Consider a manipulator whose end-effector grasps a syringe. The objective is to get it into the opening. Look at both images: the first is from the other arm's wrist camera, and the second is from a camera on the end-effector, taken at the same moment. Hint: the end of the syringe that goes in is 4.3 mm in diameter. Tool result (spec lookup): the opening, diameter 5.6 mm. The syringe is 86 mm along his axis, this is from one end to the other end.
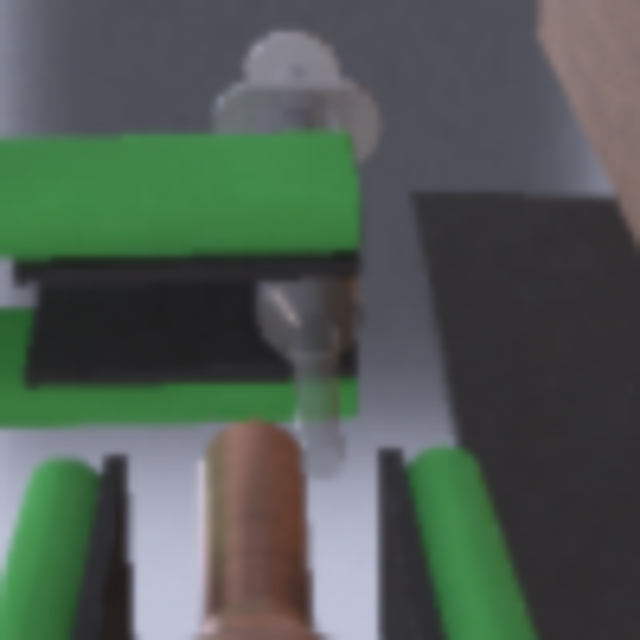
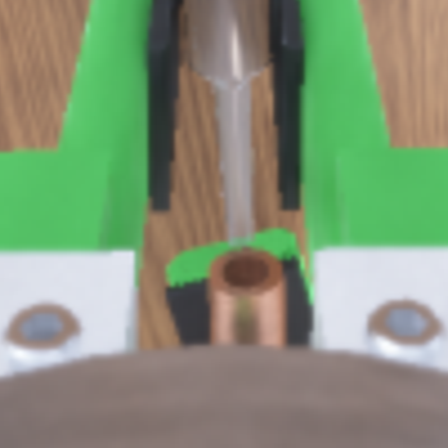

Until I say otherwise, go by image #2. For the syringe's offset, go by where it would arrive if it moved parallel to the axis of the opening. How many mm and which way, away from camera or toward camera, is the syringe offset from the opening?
5.8 mm away from the camera.

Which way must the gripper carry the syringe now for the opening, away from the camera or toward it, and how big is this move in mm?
Toward the camera, 5.8 mm.
